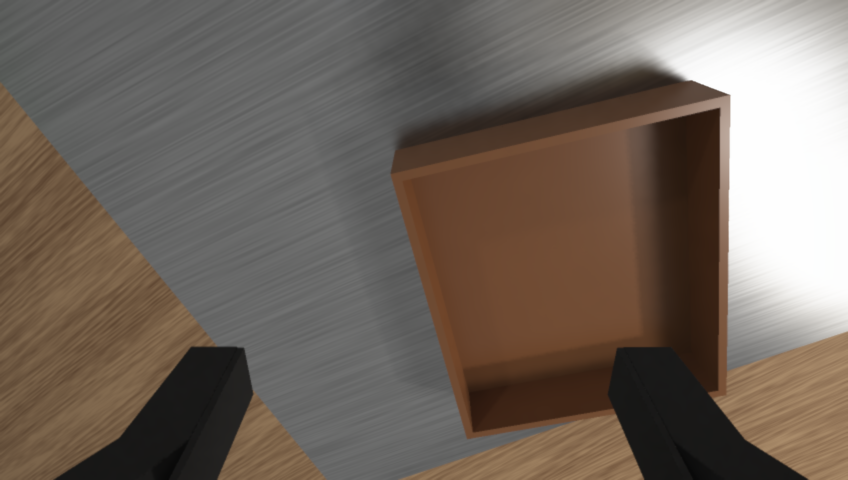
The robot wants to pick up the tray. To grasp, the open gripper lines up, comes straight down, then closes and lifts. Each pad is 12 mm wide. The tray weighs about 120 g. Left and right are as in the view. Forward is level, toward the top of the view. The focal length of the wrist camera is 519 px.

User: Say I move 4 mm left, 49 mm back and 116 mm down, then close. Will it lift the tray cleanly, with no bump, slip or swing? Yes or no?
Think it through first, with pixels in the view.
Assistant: Open fingertips: (338, 281) and (501, 281)
Their height above the table: 39 mm
Way in: clear.
Between the pads: nothing. They close 5 mm short of it.
Answer: No
